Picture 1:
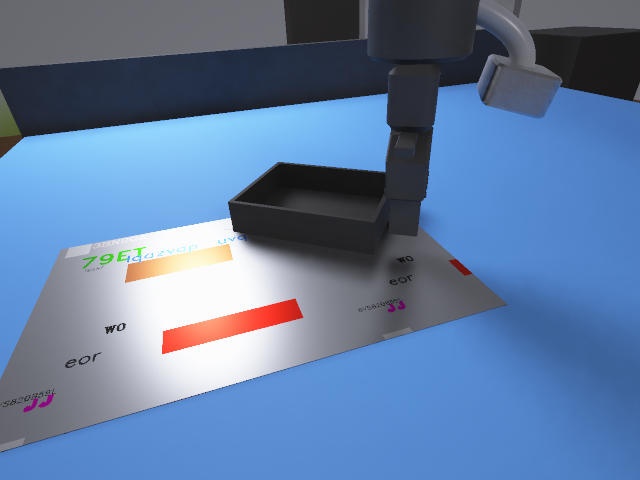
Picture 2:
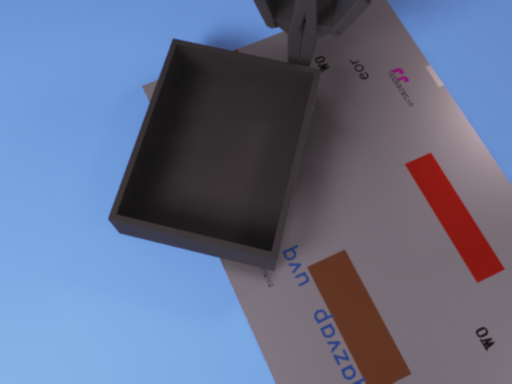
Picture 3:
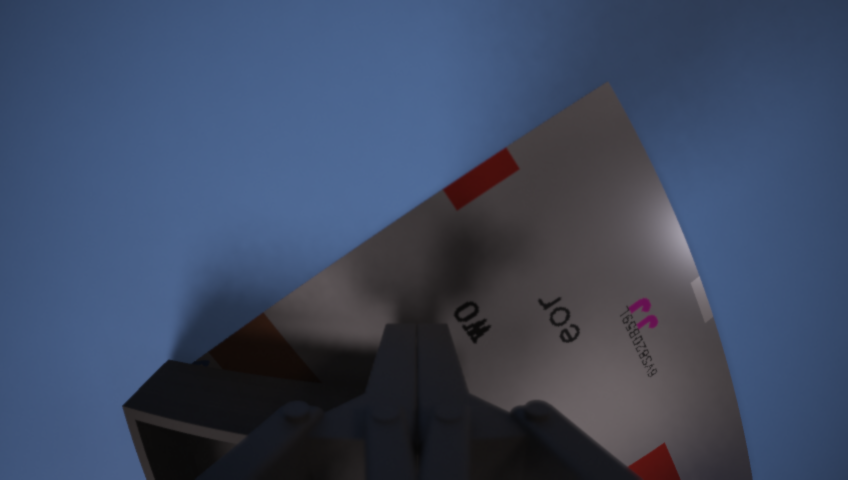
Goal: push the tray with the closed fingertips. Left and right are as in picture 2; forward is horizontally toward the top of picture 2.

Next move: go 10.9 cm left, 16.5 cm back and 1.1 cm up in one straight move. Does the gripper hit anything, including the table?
Yes.
